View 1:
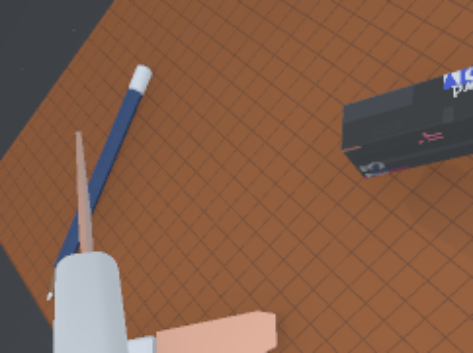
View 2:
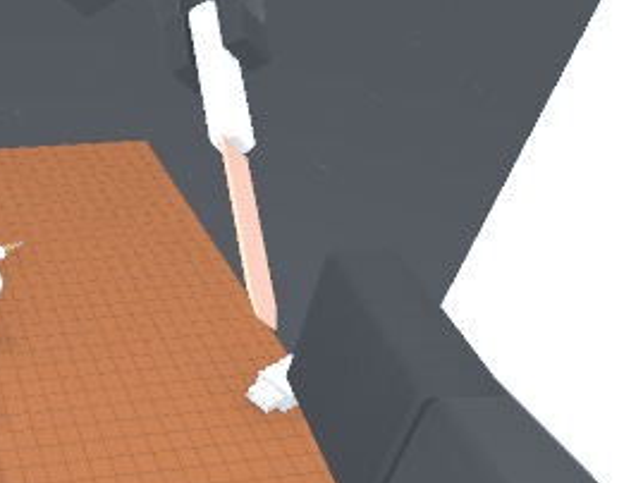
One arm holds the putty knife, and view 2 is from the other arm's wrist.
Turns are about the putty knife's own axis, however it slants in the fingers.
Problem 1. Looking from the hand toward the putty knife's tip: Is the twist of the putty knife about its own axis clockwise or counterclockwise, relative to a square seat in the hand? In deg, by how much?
Counterclockwise, 6°

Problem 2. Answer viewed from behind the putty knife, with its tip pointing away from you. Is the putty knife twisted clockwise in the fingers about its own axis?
No

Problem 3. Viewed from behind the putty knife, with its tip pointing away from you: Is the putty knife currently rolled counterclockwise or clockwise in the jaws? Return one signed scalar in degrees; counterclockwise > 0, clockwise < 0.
6

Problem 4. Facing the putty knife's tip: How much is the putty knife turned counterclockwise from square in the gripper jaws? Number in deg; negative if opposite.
-6
